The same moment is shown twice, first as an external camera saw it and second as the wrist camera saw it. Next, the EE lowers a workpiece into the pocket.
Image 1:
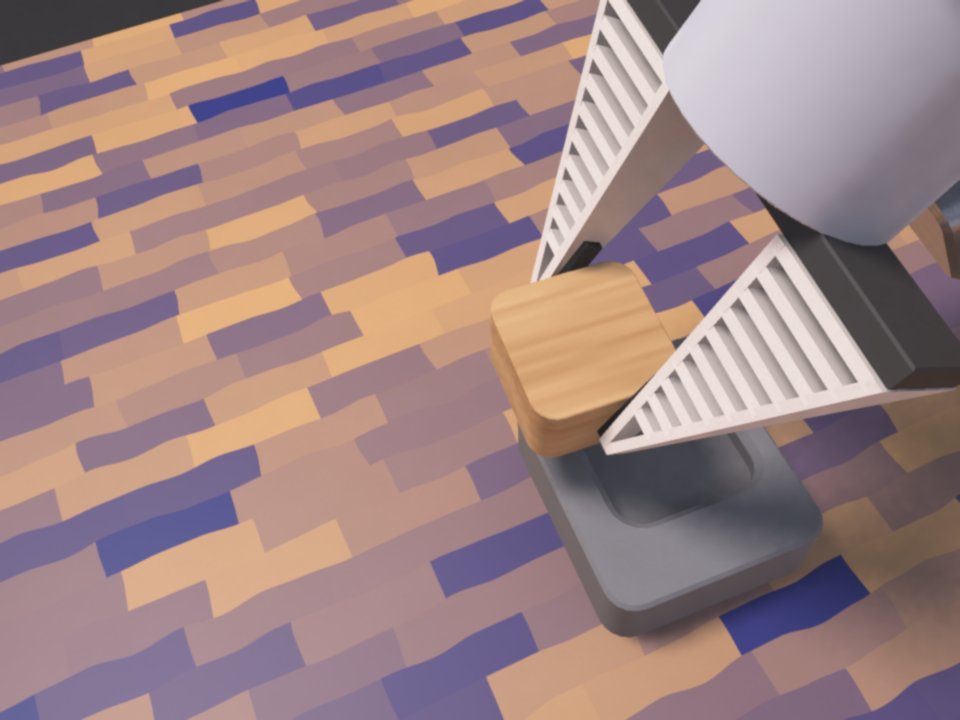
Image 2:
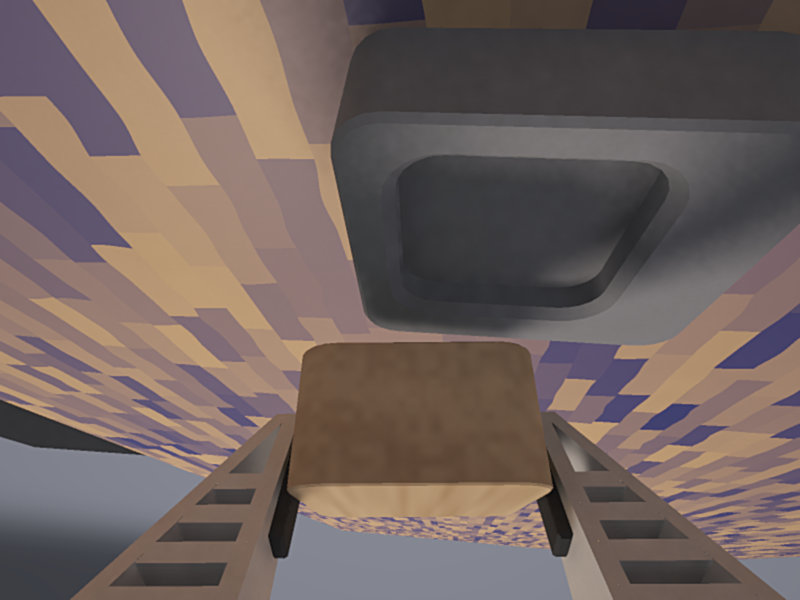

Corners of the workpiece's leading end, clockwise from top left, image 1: [483, 341], [614, 301], [675, 418], [535, 464]
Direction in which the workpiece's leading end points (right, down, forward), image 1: [0.00, 0.51, 0.86]
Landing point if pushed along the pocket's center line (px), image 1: [574, 415]
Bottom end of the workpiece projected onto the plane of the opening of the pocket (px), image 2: [420, 304]
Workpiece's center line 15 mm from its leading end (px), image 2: [416, 469]
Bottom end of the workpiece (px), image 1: [576, 379]
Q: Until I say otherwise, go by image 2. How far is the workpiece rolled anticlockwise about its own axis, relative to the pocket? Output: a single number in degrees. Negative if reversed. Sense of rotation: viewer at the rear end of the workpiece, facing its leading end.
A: -1.5
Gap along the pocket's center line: 17 mm
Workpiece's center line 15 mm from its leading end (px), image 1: [582, 347]
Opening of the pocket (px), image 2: [512, 256]
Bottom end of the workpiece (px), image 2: [414, 384]
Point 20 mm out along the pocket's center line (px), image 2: [517, 367]
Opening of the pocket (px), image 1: [661, 439]
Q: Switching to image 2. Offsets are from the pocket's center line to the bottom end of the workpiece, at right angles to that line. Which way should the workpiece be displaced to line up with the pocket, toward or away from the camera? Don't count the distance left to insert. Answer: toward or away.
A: toward
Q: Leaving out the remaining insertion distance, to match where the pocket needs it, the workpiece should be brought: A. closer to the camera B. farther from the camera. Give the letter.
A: A
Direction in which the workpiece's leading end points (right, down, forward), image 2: [0.00, -0.86, 0.52]
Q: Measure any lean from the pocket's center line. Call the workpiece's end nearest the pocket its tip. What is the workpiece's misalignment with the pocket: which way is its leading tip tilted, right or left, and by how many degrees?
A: Left, 5.3 degrees
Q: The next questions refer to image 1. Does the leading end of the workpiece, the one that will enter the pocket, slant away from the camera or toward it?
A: away
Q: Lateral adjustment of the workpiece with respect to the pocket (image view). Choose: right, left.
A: Right
